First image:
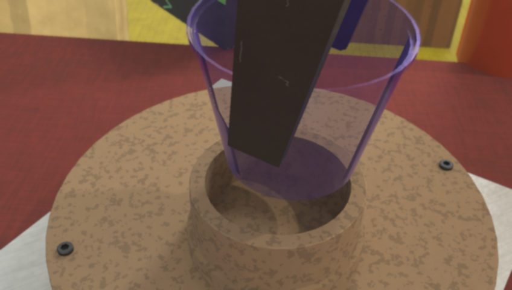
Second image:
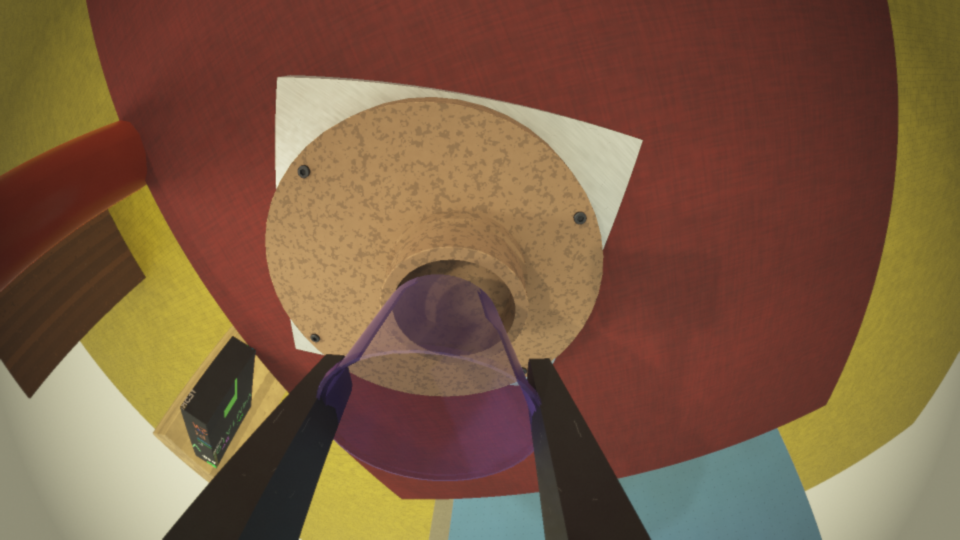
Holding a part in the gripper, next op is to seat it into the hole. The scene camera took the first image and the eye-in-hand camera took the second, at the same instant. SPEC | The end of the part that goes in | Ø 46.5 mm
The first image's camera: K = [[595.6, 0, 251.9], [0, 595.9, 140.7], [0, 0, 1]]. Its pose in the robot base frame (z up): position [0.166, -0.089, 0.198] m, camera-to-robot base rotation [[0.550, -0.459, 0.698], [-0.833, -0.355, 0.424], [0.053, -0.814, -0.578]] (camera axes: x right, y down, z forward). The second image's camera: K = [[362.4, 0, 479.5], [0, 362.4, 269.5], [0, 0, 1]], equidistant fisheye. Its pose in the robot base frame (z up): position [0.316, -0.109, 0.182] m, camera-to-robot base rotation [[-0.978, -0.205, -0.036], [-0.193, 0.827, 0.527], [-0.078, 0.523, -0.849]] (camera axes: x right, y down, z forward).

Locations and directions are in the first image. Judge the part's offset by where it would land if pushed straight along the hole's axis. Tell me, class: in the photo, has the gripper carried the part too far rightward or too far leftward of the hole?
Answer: It has carried it too far rightward.

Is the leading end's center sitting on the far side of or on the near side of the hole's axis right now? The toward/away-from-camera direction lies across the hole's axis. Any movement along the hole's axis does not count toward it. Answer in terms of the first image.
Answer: Far side

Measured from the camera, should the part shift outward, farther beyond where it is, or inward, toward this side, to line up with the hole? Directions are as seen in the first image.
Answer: Inward

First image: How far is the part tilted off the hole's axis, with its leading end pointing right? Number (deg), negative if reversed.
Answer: -1

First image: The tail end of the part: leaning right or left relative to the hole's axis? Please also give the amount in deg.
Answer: 1 deg right
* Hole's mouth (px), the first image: (277, 180)
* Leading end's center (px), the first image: (290, 154)
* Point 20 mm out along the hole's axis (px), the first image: (279, 137)
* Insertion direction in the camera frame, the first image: [-0.01, 0.78, 0.63]
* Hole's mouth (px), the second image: (453, 312)
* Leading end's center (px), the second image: (441, 322)
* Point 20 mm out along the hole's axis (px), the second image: (450, 345)
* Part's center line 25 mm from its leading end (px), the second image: (435, 367)
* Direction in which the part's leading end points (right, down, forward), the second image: [-0.01, -0.52, 0.86]
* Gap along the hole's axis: 0.0102 m
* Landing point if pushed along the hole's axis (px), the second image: (443, 307)
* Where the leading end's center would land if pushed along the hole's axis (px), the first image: (289, 175)
